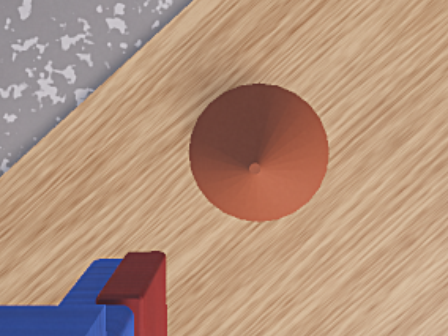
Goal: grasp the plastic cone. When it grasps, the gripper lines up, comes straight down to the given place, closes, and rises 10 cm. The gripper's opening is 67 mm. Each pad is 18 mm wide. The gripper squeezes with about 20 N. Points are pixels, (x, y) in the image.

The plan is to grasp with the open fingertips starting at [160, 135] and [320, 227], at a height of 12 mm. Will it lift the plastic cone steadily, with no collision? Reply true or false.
false
